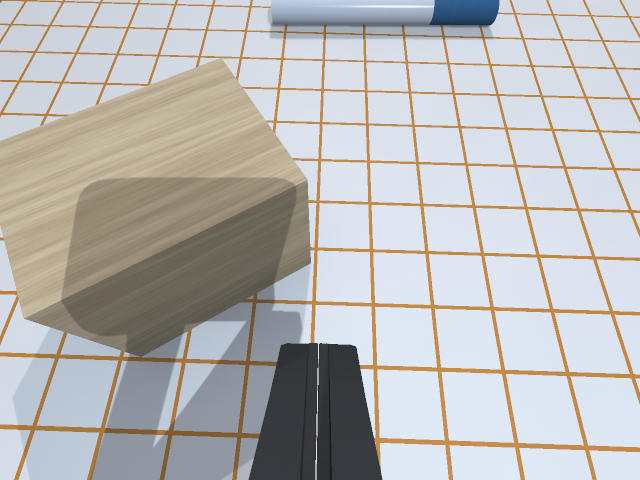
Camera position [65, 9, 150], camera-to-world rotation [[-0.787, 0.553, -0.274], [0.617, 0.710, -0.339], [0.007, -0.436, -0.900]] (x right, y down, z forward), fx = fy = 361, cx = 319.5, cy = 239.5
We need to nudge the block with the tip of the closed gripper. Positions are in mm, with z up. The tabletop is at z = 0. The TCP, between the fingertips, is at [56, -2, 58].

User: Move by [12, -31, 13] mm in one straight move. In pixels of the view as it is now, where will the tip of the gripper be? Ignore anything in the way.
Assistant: [198, 267]

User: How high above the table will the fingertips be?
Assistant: 70 mm

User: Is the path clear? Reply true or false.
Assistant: true
